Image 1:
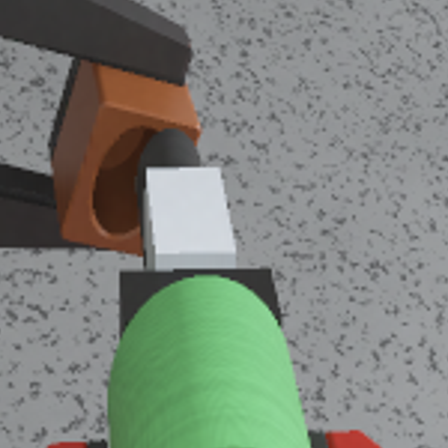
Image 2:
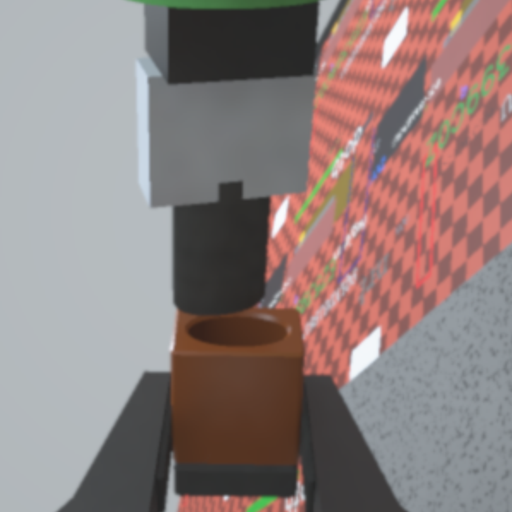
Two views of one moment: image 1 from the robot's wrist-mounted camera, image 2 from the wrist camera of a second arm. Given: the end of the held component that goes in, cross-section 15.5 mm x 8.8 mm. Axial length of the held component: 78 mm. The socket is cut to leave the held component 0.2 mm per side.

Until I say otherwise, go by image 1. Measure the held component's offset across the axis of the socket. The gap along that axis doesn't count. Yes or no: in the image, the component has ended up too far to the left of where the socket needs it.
No
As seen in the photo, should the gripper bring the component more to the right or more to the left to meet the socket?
It should bring it more to the left.
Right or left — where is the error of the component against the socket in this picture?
Right
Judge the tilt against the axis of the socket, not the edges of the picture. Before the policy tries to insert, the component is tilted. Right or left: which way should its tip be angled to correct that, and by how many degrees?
Left, 3 degrees
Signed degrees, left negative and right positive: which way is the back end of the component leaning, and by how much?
-3°
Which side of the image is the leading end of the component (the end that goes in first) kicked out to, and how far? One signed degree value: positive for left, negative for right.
-3°
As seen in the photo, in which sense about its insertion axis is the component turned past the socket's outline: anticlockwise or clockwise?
anticlockwise
